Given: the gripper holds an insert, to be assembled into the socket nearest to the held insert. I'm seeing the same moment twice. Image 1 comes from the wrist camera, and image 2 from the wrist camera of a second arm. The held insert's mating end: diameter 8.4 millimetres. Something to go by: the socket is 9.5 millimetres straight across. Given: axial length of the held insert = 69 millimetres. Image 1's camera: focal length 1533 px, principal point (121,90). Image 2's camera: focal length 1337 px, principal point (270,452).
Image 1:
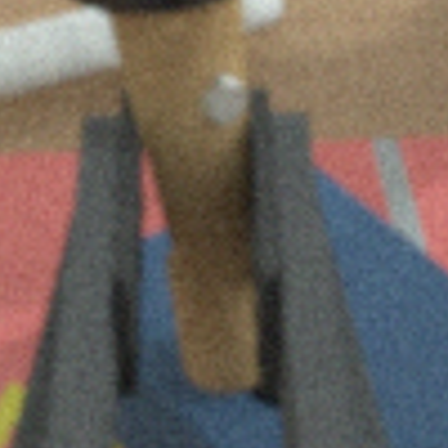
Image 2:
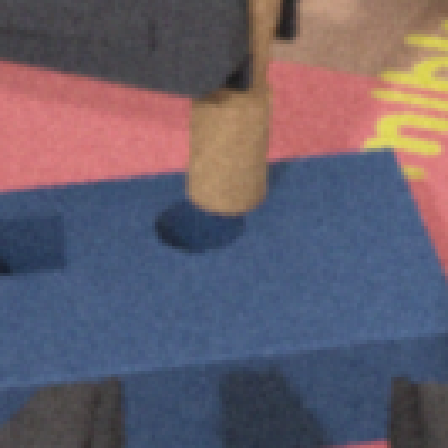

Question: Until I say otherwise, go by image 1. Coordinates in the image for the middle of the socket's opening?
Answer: (286,370)

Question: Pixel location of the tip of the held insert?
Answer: (229,362)

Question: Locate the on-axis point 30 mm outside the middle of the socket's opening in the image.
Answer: (296,99)

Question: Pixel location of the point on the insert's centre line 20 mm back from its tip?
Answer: (202,181)

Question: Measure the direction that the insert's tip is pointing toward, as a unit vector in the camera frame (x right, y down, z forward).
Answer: [0.15, 0.84, 0.51]

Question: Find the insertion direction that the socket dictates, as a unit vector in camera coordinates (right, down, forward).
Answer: [0.04, 0.82, 0.57]

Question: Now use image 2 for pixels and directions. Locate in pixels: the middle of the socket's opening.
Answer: (200,224)

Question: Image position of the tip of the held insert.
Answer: (225,194)

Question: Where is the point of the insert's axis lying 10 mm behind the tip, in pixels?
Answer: (231,107)

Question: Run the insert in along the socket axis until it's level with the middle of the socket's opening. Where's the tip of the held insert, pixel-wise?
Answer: (226,199)

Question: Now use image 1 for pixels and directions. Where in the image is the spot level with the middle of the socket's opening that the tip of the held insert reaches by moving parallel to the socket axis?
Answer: (229,367)

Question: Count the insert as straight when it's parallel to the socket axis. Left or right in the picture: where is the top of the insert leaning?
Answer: Left

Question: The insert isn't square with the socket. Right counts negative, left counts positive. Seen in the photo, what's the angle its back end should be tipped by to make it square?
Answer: -7°

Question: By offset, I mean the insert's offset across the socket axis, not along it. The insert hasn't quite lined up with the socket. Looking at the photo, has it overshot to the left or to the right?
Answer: It has overshot to the left.

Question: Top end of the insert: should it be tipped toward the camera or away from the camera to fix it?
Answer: toward
